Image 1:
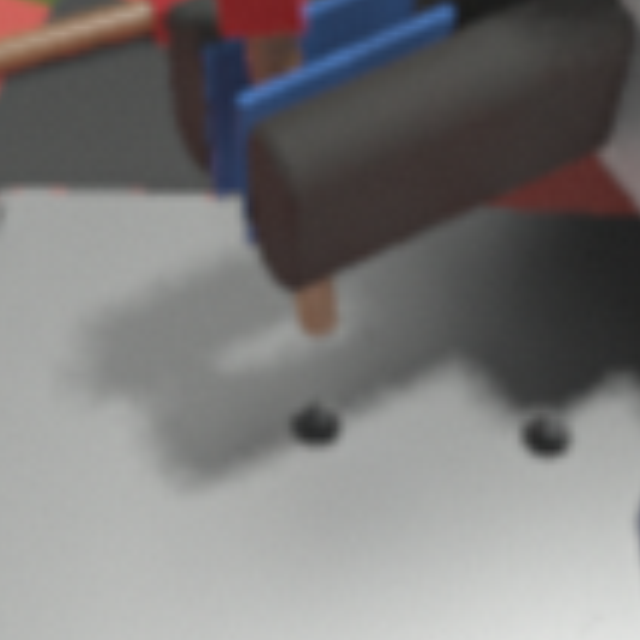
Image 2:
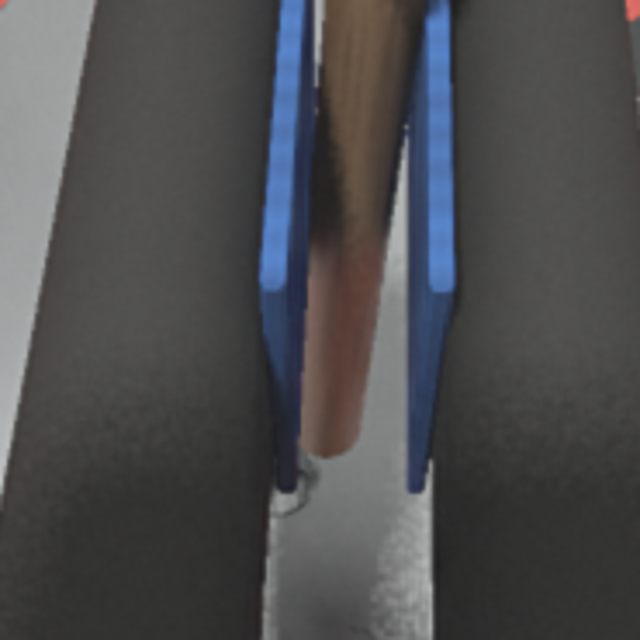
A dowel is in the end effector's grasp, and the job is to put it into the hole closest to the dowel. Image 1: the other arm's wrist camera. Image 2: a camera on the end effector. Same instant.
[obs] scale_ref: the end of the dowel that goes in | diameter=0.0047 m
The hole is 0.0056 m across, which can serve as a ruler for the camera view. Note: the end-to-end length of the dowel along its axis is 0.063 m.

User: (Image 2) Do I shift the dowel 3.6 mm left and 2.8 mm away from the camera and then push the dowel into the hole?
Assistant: Not yet. Swing the dowel's upper end 4 degrees left and 5 degrees toward the camera, pivoting on its tip. Then make that move, and push it straight in.
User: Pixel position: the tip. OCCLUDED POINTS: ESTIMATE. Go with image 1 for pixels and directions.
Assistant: (319, 321)
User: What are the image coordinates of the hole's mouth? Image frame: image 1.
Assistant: (316, 424)
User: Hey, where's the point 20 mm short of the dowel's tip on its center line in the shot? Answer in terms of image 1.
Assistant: (300, 209)
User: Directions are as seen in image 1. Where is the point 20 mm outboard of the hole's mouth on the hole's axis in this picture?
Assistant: (317, 328)
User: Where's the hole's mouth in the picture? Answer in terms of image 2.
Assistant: (277, 474)
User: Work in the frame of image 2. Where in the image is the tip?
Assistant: (325, 428)
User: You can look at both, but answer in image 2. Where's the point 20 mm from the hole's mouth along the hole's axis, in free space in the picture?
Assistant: (268, 357)
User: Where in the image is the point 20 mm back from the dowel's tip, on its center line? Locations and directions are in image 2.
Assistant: (345, 256)
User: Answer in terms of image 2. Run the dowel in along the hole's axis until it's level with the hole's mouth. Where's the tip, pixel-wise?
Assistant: (326, 507)
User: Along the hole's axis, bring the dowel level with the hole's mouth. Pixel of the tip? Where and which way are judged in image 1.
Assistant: (318, 390)
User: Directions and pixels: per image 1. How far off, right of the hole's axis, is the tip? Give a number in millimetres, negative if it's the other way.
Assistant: 0.2
